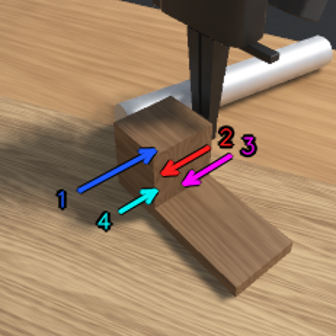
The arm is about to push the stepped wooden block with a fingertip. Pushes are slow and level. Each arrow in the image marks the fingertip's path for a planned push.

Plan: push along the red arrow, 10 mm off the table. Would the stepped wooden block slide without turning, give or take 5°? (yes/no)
no
